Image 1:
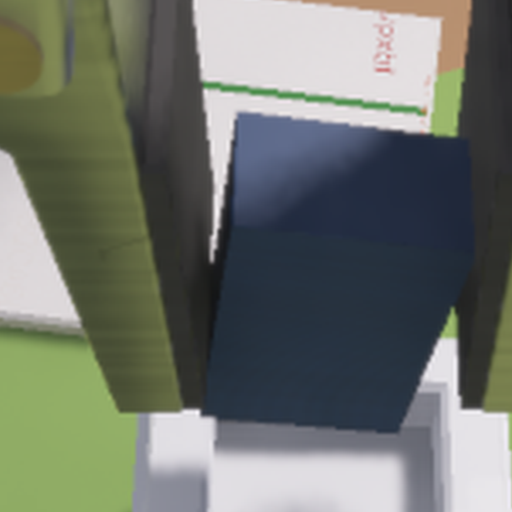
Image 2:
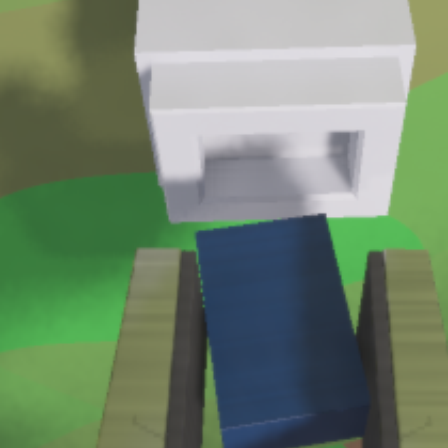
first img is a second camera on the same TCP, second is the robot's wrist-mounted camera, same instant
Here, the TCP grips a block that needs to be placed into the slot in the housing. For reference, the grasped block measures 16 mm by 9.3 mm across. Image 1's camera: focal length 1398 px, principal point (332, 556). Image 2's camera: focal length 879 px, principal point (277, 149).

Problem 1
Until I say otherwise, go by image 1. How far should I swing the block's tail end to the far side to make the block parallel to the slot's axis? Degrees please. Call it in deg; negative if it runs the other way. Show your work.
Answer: Leading end at (300, 376)
20 mm back along its center line: (343, 223)
If it were straight, that would be at (305, 220)
The difference has a component of 1.6 px to the far side
At about 12.06 px/mm, that's 1.6 / 12.06 = 0.1 mm
Its tail end leans asin(0.1 / 20) = 0° that way
Answer: 0
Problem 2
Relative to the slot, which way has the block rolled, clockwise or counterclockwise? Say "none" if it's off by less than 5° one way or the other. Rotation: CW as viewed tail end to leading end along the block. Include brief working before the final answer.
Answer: Across its leading end, its midline runs from (201, 367) to (396, 384)
Matched to the slot, that would run from (201, 367) to (396, 384)
So it's rolled about 0°
Answer: none
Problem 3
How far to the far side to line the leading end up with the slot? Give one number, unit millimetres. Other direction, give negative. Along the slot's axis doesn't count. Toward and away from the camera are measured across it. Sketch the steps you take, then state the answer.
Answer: Image 1: leading end at (300, 376), slot at (326, 454)
Image 2: leading end at (261, 242), slot at (278, 169)
Let g be the gap along the axis, d the offset away from image 1's camera, and s the offset to the right in image 1
s ≈ -2.6 mm
In image 1 it looks 6.1 mm out along the axis: 0.47 g + 0.88 d + 0.02 s = 6.1
In image 2 it looks 9.0 mm out along the axis: 0.8 g - 0.59 d + 0.04 s = 9.0
Solving: g = 11.9 mm, d = 0.7 mm
Answer: -0.7
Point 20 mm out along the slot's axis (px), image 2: (284, 303)
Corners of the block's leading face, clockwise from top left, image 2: (194, 230), (325, 212), (322, 252), (200, 270)
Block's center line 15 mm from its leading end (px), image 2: (281, 352)
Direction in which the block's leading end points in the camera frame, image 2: [-0.17, -0.78, 0.61]
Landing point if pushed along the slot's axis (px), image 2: (258, 166)
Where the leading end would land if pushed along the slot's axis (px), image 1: (297, 446)
